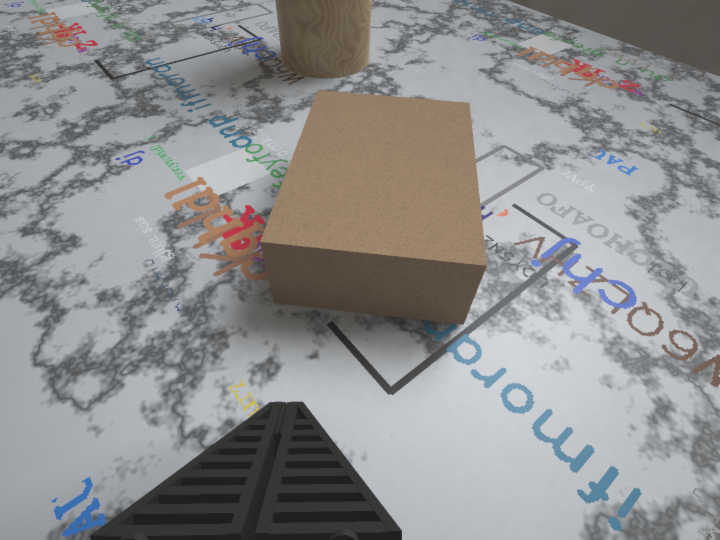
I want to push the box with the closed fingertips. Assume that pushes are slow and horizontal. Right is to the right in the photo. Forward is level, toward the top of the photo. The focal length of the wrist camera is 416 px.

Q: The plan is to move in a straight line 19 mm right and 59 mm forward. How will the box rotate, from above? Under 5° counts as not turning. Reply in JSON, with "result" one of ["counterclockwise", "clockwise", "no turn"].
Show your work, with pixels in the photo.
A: The push goes from [287, 416] to [352, 265].
In the photo, it goes mostly up.
The center of mass is at [381, 192]. Projected to the push's height, it's at [380, 203].
The push's line passes through the center of mass.
Pushing up, through the center of mass, slides it with almost no turn.
Answer: {"result": "no turn"}
